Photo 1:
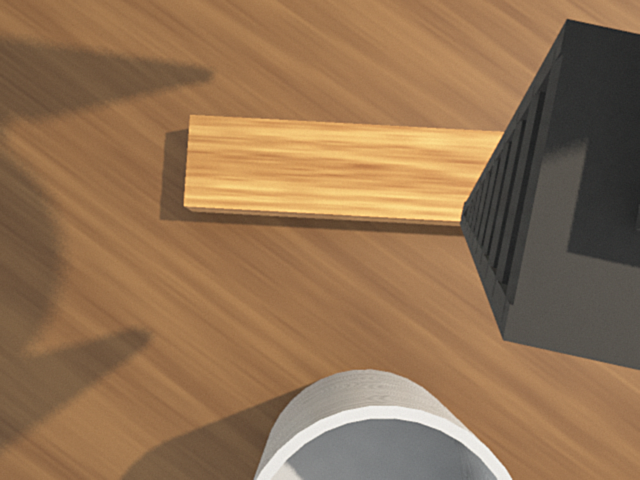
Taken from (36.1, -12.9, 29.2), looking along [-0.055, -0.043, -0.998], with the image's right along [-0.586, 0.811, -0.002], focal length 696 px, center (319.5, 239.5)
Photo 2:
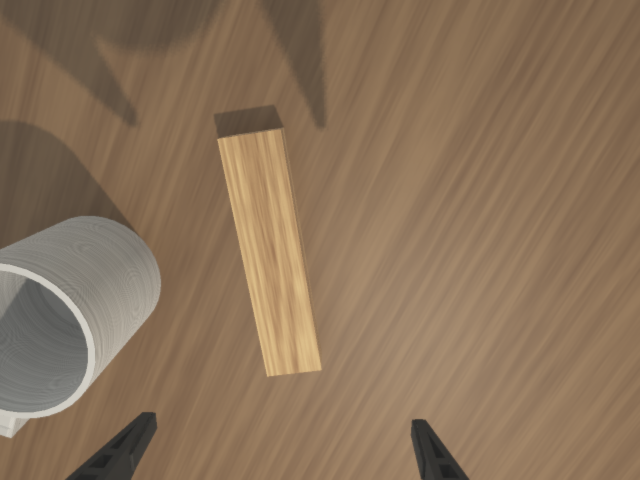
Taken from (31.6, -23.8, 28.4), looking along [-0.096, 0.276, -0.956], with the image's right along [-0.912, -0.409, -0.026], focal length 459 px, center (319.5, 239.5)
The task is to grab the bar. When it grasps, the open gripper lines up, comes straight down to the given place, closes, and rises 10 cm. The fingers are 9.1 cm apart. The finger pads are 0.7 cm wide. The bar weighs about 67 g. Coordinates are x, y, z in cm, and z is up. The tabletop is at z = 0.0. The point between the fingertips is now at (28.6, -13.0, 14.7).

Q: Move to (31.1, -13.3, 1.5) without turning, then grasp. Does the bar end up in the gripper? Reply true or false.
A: true
